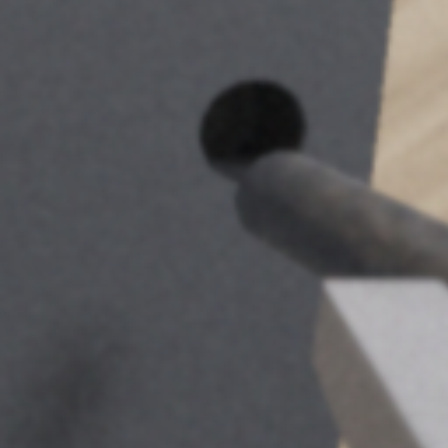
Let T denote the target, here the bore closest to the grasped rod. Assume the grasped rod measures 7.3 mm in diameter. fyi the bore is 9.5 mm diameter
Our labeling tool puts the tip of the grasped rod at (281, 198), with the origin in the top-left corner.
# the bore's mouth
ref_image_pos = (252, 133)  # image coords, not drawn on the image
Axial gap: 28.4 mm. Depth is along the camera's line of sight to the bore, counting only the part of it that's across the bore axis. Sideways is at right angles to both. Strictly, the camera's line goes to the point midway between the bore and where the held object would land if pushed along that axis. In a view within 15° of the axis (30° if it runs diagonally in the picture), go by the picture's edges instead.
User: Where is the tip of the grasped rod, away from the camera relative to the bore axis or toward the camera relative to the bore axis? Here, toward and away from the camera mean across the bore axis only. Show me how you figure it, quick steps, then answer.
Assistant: Tip at (281, 198), bore at (252, 133)
Gap along the axis ≈ 28.4 mm
Pushed straight in, it lands at (181, 141)
Its miss has a component of 57.3 px toward the camera
Scale that way ≈ 10.52 px/mm
Offset = 57.3 / 10.52 = 5.4 mm
Answer: Toward
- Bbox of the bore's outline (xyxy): [200, 82, 304, 183]
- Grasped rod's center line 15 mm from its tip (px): (348, 234)
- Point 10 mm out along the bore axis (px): (288, 150)
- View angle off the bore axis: 20 degrees
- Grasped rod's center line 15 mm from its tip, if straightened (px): (348, 236)
